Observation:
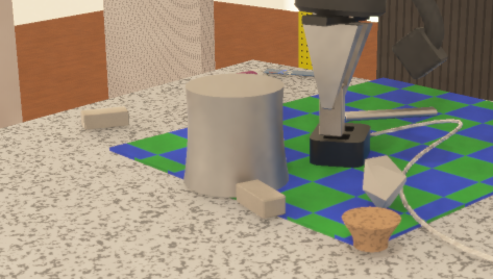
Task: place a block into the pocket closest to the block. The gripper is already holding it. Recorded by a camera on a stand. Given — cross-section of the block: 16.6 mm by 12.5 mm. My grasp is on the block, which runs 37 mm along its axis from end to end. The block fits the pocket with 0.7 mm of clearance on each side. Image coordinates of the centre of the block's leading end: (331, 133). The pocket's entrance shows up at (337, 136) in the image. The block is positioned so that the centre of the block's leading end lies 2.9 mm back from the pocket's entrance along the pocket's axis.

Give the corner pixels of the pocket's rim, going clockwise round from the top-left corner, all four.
(326, 132), (350, 134), (347, 139), (323, 138)
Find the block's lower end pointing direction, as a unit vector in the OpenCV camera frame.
[-0.01, 0.95, 0.30]
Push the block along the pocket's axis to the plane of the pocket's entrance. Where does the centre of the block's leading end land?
(331, 137)
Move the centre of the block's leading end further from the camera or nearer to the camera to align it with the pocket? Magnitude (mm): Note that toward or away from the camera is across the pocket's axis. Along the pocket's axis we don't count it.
Hard to tell from this view: somewhere between 2 mm further and 13 mm further. A closer look or another angle would help.
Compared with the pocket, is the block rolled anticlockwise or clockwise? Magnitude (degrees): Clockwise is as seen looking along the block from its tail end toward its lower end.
2 degrees clockwise
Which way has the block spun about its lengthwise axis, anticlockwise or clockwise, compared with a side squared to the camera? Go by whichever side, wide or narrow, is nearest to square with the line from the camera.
clockwise
